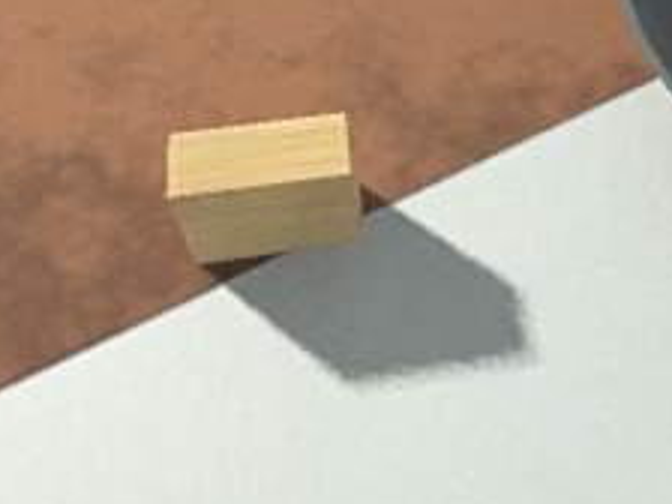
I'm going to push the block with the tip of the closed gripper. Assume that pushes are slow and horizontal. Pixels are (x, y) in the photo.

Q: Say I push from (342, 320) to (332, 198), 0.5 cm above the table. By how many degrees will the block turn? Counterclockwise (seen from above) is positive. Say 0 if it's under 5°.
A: 44
